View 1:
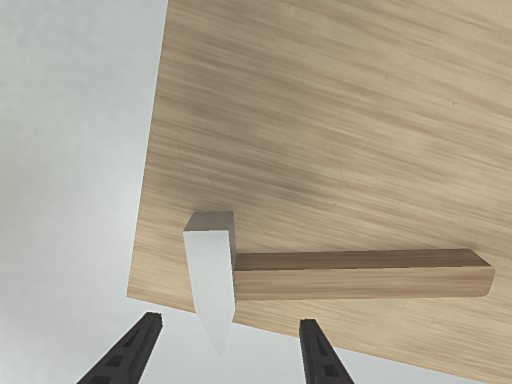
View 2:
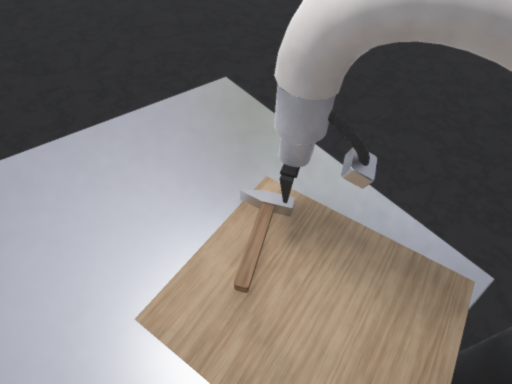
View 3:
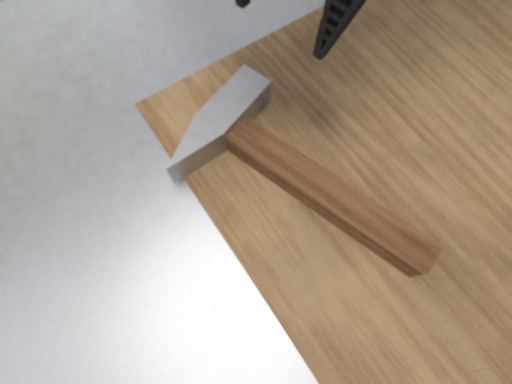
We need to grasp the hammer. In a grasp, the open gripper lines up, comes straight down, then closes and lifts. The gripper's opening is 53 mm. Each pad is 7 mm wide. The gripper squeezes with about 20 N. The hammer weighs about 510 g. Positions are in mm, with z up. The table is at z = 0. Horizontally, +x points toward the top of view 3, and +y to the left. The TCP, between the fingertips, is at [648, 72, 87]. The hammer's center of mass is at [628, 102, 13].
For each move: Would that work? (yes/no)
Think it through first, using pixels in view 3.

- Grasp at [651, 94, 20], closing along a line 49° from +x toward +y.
Open fingertips: [220, 76] and [271, 114]
Their height above the table: 20 mm
Way in: clear.
The fingers overlap it by 6 mm from their tips.
Width at the pads: 27 mm
Once gripped, the pads press on it head-on.
Weight: about 510 g
Center of mass: [233, 125], 25 mm horizontally from the middle of where it's gripped
The pads can hold that.
Answer: yes
